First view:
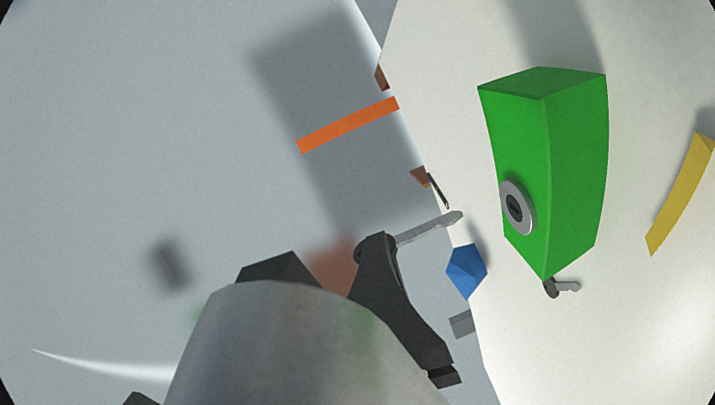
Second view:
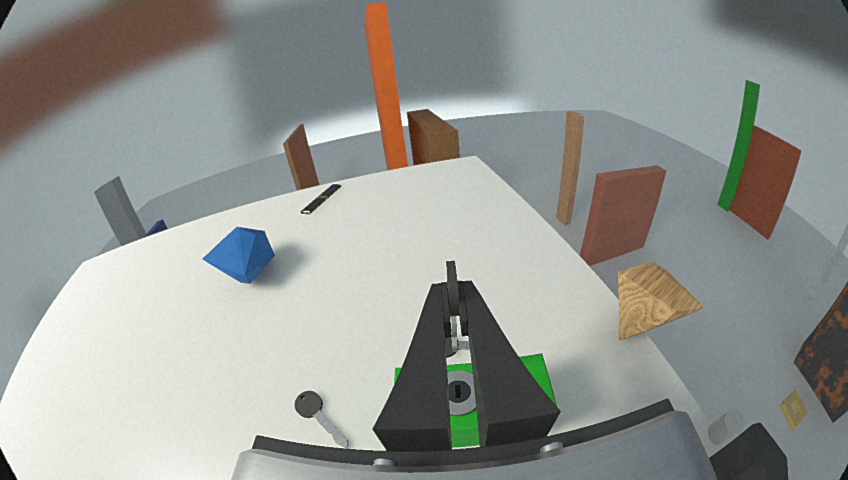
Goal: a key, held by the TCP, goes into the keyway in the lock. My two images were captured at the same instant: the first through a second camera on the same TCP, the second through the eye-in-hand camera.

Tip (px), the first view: (462, 213)
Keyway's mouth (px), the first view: (513, 208)
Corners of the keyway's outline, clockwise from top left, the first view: (508, 201), (518, 210), (519, 215), (509, 206)
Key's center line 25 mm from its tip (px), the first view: (410, 236)
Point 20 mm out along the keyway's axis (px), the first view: (474, 228)
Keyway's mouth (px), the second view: (458, 391)
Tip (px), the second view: (454, 350)
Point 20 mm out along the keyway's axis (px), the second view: (457, 373)
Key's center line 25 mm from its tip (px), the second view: (453, 317)
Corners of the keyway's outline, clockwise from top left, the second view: (454, 385), (460, 384), (461, 397), (455, 398)
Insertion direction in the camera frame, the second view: [0.10, 0.81, 0.58]
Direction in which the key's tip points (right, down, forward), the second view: [0.08, 0.81, 0.59]
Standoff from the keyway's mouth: 20.0 mm
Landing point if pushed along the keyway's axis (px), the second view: (456, 370)
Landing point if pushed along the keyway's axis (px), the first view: (499, 195)

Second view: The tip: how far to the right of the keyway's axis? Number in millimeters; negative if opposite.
-0.4

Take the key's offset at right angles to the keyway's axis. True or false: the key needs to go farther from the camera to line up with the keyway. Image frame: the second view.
False

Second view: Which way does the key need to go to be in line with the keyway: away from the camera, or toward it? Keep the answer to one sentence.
It needs to go toward the camera.

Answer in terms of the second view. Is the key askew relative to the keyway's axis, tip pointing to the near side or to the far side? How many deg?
1° to the far side

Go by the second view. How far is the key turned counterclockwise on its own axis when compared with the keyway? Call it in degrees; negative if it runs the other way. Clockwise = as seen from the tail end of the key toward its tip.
0

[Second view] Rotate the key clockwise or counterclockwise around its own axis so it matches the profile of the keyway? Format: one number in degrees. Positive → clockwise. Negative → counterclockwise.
0

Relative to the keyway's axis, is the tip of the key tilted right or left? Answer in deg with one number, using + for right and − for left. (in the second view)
-1

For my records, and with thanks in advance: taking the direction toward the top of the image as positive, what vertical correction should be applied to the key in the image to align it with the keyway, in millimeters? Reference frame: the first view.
-8.1 mm

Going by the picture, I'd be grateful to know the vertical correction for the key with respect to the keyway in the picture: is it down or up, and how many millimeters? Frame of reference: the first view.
Down, 8.1 mm
